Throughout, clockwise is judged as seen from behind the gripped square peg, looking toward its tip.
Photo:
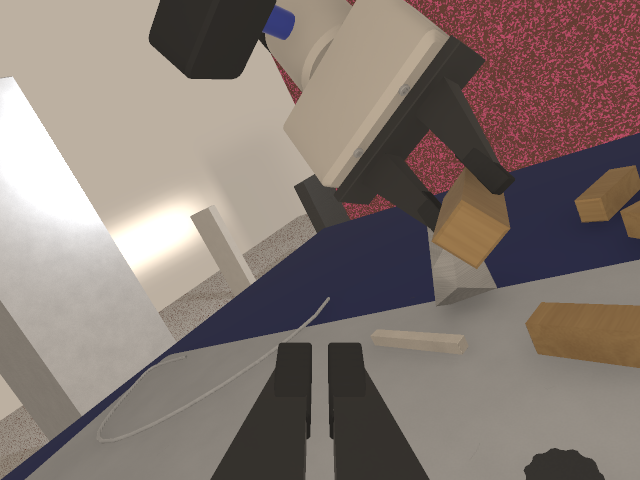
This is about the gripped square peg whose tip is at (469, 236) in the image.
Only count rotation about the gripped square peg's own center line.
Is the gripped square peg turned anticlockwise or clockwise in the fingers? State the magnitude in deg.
Clockwise, 8°

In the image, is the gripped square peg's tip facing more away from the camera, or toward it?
Toward

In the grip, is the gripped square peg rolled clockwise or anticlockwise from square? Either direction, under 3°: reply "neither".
Clockwise
